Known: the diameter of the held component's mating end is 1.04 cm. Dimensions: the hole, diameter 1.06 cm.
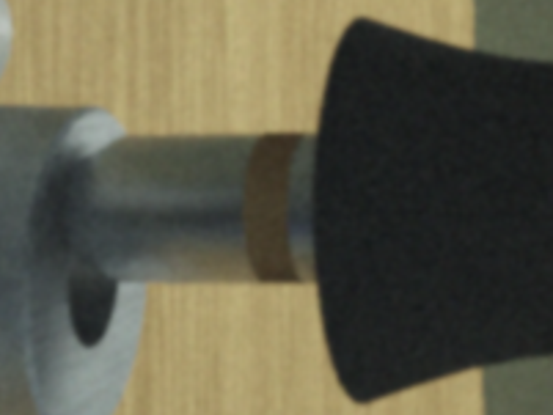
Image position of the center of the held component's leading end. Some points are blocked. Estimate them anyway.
(89, 208)

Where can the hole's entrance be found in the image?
(94, 273)

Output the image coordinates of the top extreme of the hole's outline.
(98, 199)

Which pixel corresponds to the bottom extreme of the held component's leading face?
(87, 262)

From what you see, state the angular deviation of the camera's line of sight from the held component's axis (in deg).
65.5

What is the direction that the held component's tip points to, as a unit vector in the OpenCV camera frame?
[-0.98, 0.03, 0.21]

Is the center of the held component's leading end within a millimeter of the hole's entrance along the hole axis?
yes

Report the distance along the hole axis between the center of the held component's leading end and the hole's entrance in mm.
0.4 mm

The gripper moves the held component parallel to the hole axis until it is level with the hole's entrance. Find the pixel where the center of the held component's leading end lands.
(83, 208)

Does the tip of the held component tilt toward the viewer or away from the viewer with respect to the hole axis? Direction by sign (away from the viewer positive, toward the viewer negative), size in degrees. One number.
3.9

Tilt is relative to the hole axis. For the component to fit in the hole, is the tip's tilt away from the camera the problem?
Yes

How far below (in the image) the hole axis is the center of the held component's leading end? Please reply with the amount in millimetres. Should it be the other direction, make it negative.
-4.6

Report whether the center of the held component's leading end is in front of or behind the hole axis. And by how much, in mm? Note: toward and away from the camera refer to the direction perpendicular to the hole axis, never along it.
2.8 mm in front

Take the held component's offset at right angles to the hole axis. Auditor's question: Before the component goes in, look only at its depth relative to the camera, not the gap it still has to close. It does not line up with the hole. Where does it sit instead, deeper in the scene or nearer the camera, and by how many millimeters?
Nearer the camera, 2.8 mm

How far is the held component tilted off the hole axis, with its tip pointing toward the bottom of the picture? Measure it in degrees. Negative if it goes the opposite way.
1.1
